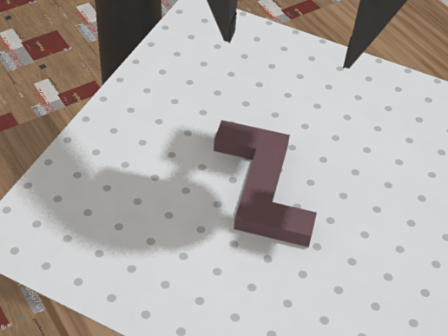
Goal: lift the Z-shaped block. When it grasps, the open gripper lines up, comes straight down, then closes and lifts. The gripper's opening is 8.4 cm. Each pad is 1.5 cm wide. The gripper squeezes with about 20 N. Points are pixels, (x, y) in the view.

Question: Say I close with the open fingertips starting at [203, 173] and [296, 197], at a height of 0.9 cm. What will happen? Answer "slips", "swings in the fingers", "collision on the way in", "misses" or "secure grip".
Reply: secure grip
